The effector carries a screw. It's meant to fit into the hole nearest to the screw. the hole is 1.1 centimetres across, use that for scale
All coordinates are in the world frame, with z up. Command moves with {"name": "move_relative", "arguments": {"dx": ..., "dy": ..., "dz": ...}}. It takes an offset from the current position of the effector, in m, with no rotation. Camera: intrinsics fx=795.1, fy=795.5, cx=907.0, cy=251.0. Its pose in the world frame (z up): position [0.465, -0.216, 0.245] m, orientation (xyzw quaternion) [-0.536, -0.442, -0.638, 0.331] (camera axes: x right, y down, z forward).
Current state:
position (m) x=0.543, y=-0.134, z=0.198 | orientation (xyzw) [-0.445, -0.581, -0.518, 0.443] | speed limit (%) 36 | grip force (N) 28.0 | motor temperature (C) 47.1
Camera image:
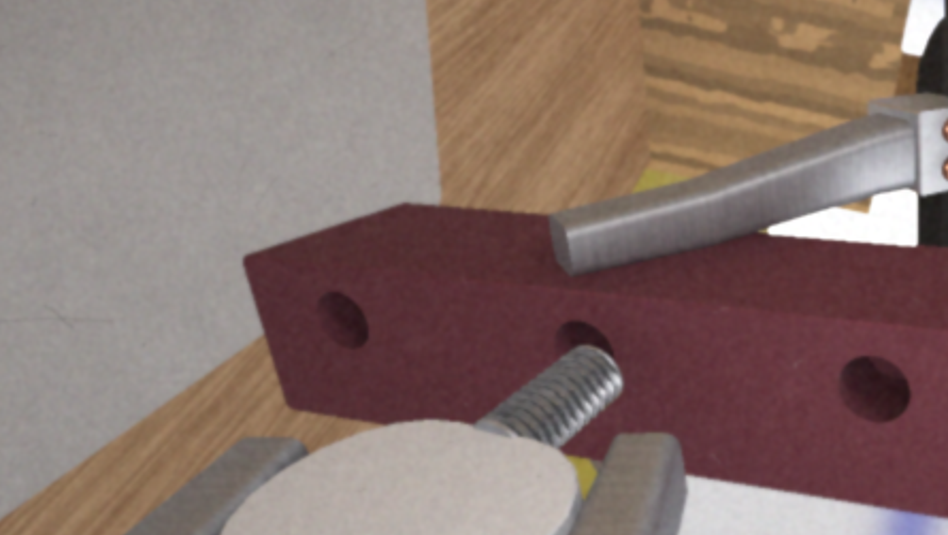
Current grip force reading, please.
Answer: 28.0 N

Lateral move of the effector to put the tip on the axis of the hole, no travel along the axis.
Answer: {"name": "move_relative", "arguments": {"dx": 0.002, "dy": 0.001, "dz": -0.006}}
